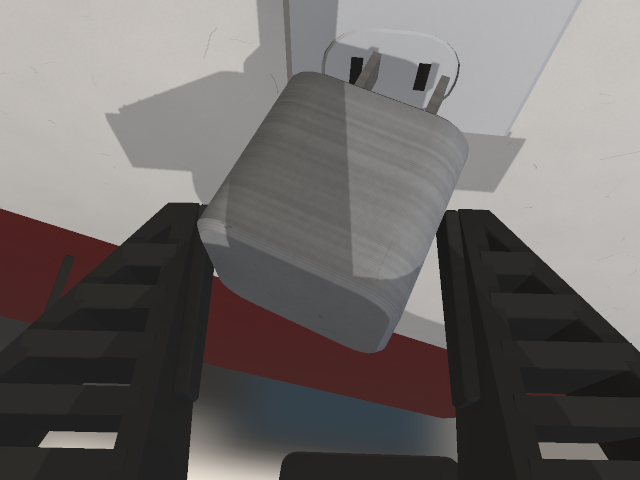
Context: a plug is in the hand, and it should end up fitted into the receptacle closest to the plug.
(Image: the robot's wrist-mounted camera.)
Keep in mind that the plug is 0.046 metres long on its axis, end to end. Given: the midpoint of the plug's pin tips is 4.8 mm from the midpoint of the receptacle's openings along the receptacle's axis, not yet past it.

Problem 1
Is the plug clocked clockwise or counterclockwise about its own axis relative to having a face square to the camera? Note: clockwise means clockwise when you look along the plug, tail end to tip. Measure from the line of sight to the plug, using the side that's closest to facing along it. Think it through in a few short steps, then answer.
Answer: Across its tip, its midline runs from (372, 62) to (446, 89)
Square to the camera, that would run from (373, 57) to (444, 93)
So it's rolled about 10° counterclockwise
=> counterclockwise
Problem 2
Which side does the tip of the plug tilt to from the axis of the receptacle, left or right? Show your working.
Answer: Tip at (409, 75)
30 mm back along its center line: (340, 207)
If it were straight, that would be at (402, 221)
The difference has a component of 62.9 px left
At about 6.49 px/mm, that's 62.9 / 6.49 = 9.7 mm
Its tail end leans asin(9.7 / 30) = 19° that way, so its tip points right
=> right
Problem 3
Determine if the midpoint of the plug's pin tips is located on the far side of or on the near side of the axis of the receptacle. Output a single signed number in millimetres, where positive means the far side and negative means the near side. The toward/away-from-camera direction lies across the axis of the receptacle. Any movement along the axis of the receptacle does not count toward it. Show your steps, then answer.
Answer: Tip at (409, 75), receptacle at (388, 74)
Gap along the axis ≈ 4.8 mm
Pushed straight in, it lands at (409, 56)
Its miss has a component of 18.2 px to the near side
Scale that way ≈ 4.03 px/mm
Offset = 18.2 / 4.03 = 4.5 mm
=> -4.5
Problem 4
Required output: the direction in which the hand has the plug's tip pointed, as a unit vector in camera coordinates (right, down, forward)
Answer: [0.43, -0.81, 0.39]
